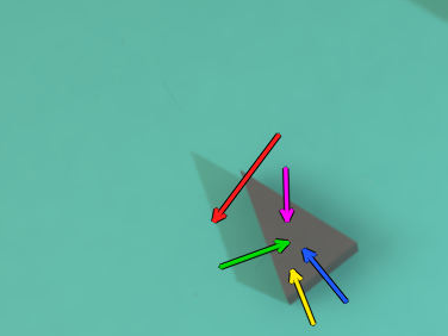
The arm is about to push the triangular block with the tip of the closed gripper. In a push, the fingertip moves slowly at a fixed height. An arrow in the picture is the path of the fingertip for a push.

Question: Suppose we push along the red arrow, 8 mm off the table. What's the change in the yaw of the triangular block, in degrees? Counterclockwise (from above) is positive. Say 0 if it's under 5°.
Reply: 38
